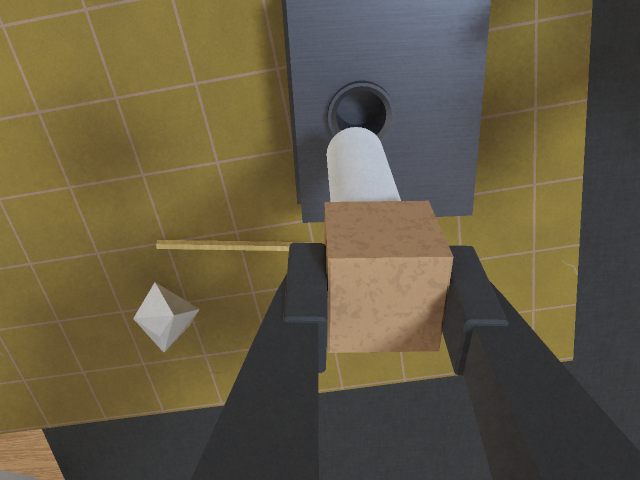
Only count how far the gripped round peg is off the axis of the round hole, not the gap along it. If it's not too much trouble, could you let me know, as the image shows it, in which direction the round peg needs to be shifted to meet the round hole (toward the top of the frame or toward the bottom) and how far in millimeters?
Toward the top of the frame, 4 mm

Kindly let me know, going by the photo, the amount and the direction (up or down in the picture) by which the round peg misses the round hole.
Down, 4 mm

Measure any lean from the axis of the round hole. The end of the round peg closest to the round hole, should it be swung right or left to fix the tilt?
It should be swung right.

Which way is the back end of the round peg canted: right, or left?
It's canted right.

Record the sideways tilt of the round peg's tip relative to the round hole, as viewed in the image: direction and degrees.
Left, 2°

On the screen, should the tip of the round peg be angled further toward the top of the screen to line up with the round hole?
No

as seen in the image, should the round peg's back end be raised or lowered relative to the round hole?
it should be raised.

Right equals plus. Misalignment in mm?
-4 mm
